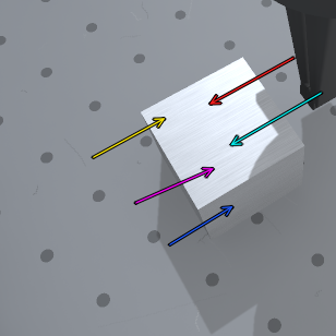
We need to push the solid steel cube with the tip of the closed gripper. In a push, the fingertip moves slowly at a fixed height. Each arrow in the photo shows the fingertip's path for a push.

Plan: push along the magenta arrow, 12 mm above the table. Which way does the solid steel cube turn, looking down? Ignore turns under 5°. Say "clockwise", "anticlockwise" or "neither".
neither
